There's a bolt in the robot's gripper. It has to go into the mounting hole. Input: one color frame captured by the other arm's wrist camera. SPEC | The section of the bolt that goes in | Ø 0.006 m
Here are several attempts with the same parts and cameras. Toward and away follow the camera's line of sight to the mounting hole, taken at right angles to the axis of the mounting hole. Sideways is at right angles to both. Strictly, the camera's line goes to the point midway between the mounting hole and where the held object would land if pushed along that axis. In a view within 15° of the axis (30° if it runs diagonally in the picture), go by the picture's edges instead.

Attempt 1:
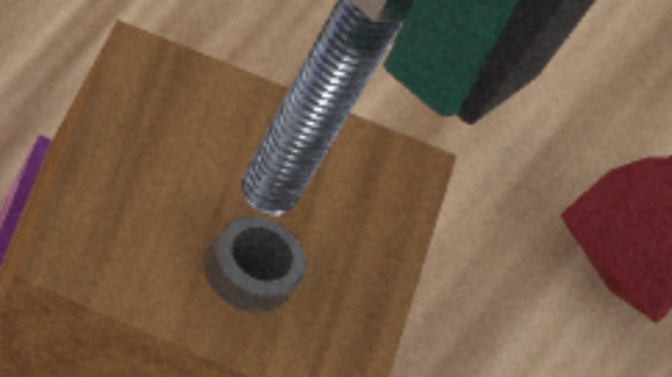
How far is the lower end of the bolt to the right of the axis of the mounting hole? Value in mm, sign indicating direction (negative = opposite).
-3.1
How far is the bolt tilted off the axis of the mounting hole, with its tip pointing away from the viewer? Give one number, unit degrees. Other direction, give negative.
-0.5
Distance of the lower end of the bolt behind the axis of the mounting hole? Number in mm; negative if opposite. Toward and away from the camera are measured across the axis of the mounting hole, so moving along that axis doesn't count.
0.9
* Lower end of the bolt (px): (267,192)
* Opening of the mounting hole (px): (262,253)

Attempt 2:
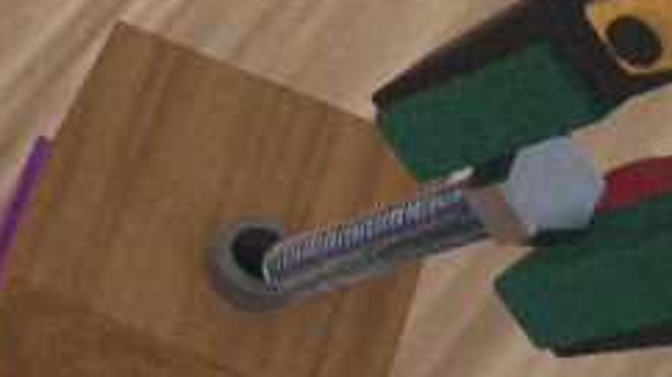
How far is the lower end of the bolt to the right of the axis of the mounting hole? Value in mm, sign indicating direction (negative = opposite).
2.9
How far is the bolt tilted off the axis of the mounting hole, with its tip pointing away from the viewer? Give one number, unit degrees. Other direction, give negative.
5.9
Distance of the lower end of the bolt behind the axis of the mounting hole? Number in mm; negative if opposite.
-1.7
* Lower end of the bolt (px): (287,270)
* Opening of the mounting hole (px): (262,253)

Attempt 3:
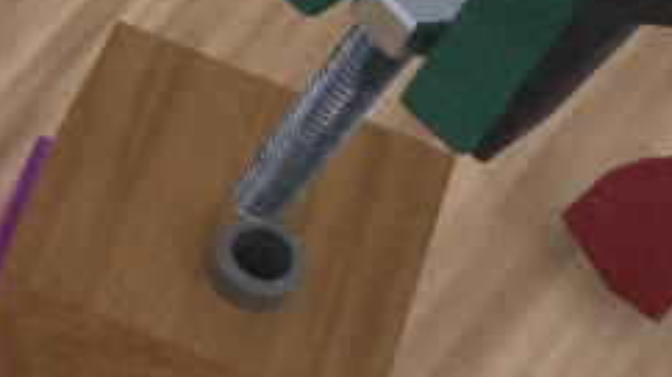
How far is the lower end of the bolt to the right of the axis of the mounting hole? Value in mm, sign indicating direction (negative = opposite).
-3.5
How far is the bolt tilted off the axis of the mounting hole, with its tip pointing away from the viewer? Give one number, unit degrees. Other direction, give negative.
0.4
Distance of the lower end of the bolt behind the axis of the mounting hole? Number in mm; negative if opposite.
1.0
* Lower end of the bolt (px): (257,199)
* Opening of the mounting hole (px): (262,253)

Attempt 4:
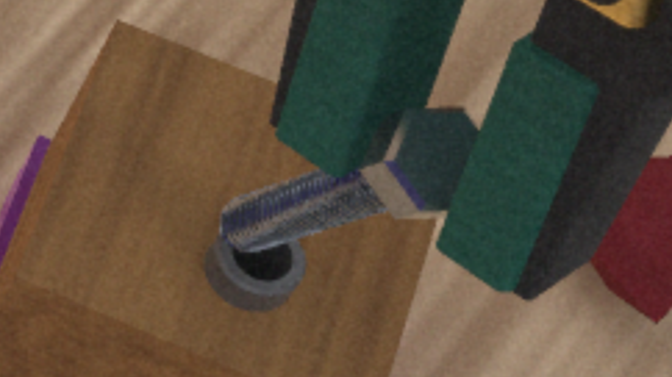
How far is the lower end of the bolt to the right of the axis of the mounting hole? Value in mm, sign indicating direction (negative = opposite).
-3.1
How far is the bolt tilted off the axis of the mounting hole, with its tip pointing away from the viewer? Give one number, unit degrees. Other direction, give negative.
13.6
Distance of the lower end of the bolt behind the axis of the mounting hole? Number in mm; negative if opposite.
0.9
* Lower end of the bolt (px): (244,225)
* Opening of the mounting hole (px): (262,253)

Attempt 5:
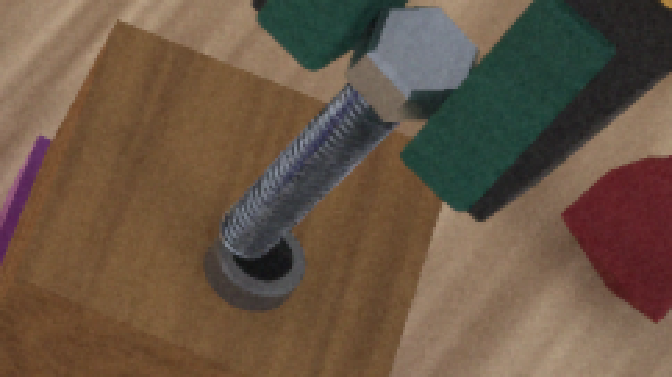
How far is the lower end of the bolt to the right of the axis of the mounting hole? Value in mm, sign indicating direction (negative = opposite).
-2.5
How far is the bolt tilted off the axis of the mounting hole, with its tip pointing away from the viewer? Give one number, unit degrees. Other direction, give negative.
2.0
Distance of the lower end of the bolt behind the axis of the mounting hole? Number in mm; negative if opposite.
0.6
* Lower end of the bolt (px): (244,234)
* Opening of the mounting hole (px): (262,253)

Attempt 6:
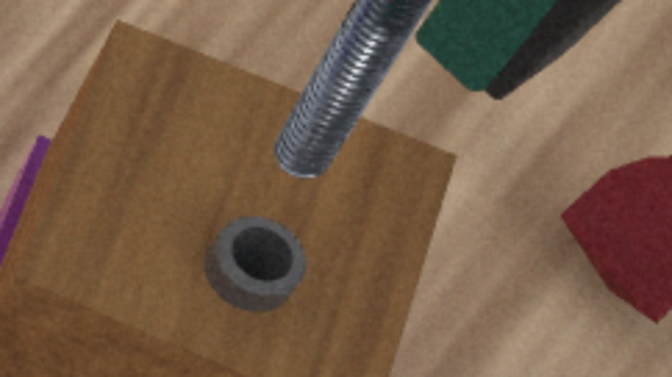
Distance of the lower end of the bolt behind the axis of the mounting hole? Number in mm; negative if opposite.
5.9
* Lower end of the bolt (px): (300,155)
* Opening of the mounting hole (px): (262,253)

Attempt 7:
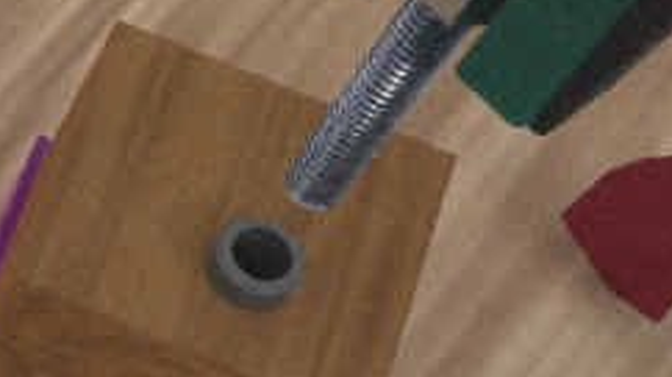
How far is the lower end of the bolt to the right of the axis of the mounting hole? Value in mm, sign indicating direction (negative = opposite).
0.0
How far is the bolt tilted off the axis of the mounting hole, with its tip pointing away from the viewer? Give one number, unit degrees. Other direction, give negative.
0.0
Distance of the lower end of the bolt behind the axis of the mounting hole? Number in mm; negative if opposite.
0.0
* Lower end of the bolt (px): (312,186)
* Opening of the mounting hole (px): (262,253)
